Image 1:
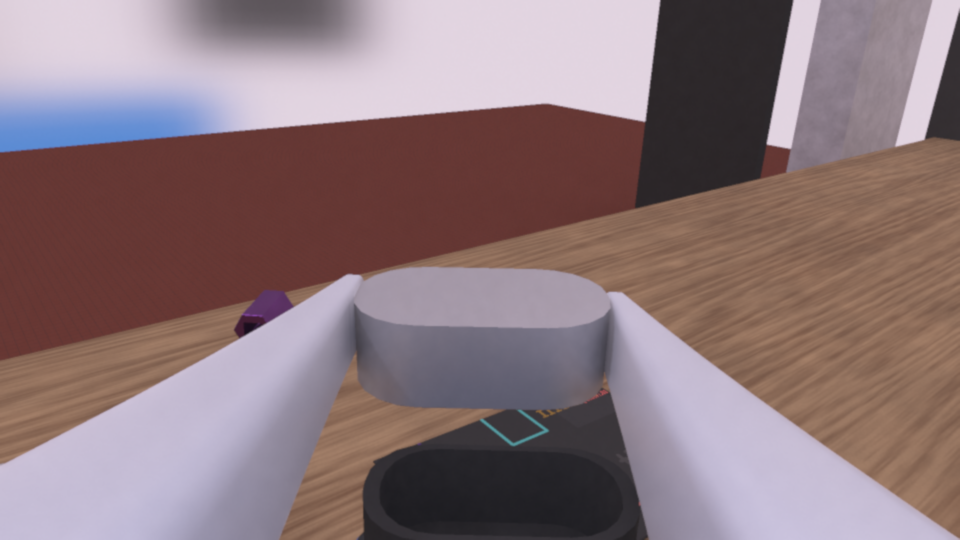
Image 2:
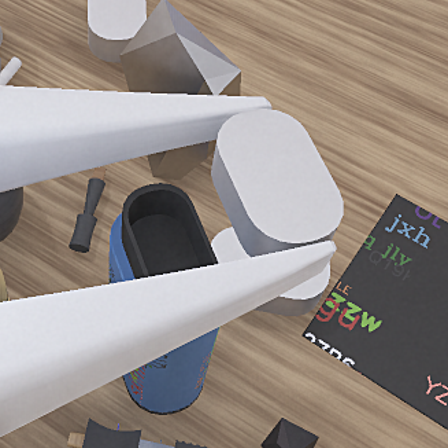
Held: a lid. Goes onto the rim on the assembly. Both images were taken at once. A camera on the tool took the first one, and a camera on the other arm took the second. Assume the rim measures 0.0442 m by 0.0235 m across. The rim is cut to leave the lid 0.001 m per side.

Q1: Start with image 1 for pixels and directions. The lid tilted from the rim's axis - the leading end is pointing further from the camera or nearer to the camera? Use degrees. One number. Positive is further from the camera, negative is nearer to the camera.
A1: -1
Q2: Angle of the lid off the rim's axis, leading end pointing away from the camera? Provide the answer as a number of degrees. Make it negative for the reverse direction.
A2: -1
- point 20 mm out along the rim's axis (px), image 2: (174, 208)
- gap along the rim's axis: 1.8 mm
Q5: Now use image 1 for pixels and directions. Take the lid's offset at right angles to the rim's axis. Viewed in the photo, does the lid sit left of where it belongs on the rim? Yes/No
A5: Yes
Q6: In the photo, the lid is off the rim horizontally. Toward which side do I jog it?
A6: The right side
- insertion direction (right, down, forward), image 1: [-0.03, 0.93, 0.36]
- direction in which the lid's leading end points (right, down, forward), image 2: [0.01, 0.55, 0.83]
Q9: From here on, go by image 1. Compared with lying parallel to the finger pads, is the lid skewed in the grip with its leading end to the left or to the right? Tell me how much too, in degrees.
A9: right, 2°
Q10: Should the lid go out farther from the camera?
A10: No
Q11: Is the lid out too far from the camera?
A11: Yes
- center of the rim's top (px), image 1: (500, 489)
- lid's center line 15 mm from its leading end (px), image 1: (481, 304)
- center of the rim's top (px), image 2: (170, 240)
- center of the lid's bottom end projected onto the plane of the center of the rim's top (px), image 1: (479, 378)
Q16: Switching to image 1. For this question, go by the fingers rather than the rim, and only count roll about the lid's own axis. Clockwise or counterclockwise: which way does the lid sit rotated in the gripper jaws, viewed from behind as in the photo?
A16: Counterclockwise
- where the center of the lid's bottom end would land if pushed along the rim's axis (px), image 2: (268, 205)
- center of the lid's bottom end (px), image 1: (480, 370)
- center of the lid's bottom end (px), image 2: (269, 202)
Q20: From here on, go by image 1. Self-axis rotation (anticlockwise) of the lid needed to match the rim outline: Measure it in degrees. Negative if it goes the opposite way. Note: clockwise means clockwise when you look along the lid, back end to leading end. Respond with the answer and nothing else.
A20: 1
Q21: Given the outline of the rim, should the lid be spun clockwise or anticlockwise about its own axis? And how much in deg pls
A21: anticlockwise, 1°
